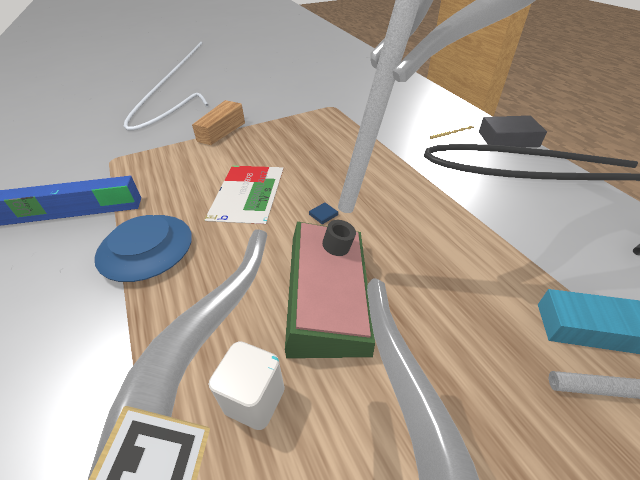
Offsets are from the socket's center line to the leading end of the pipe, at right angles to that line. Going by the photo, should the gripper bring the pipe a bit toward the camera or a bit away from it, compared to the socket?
A bit away from the camera, 3.7 mm.
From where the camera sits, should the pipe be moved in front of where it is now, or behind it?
behind
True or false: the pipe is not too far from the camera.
True
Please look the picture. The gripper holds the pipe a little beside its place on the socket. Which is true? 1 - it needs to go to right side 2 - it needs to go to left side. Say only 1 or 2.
1
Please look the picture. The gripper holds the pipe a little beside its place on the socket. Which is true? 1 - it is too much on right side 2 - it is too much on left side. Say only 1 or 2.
2
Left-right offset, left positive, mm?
2.6 mm
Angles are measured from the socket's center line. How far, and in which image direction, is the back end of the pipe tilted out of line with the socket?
2.6° to the left
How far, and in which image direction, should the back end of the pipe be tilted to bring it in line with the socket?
2.6° to the right
